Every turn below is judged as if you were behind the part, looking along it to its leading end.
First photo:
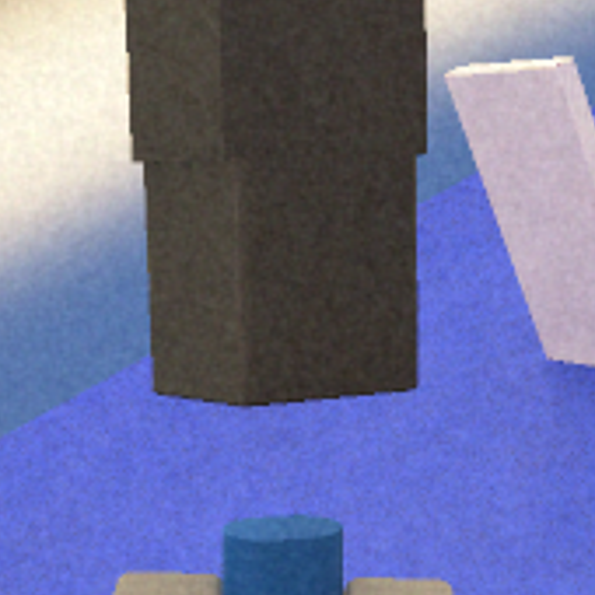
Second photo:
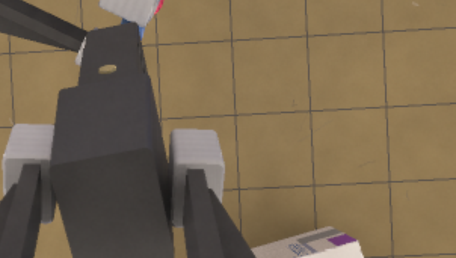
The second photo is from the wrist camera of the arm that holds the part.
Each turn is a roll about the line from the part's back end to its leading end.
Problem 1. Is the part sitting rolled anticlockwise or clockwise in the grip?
Anticlockwise
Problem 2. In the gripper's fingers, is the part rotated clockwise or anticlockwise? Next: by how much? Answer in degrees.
Anticlockwise, 14°
